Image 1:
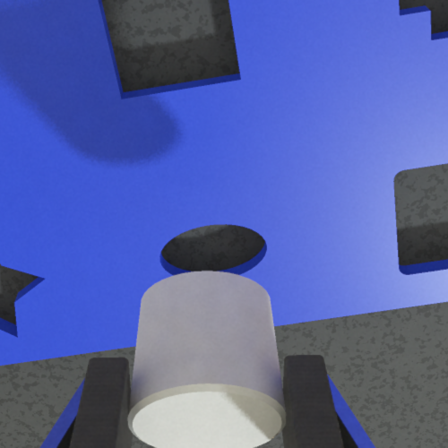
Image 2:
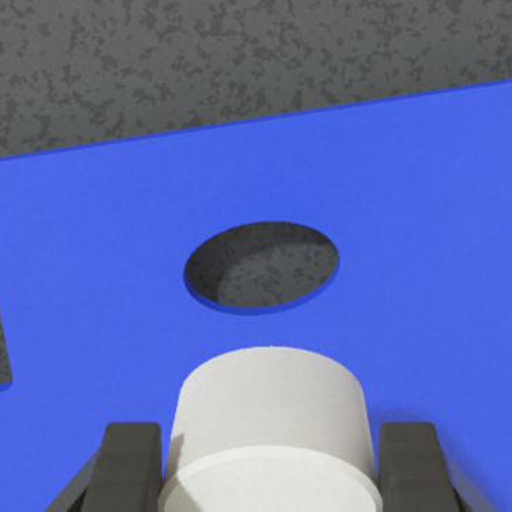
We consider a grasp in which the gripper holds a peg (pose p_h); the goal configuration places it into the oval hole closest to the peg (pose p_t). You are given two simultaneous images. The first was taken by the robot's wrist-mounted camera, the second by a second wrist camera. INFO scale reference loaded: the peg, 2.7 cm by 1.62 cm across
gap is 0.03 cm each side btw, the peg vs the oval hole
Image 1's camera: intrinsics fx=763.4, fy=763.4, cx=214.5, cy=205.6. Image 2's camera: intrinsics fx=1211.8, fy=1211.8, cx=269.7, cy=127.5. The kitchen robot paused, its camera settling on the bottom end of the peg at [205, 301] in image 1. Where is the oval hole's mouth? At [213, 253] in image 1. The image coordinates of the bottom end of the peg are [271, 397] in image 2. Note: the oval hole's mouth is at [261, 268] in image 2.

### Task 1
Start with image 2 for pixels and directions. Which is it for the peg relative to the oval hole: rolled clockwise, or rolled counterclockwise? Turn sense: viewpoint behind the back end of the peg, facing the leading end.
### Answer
clockwise
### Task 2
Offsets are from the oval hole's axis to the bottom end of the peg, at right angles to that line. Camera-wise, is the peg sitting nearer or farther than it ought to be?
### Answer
farther
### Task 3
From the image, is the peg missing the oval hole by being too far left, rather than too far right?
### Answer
No
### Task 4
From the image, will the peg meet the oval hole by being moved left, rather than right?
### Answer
Yes
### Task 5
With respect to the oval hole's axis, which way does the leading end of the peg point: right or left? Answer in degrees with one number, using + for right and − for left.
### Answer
0
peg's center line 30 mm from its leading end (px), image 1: [206, 402]
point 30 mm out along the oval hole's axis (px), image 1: [215, 326]
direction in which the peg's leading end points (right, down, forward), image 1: [-0.02, -0.48, 0.88]
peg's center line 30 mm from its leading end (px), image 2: [270, 492]
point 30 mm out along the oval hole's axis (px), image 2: [258, 326]
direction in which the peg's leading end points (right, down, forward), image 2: [0.01, -0.17, 0.99]
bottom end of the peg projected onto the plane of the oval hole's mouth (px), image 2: [272, 321]
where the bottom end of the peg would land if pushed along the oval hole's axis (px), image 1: [204, 220]
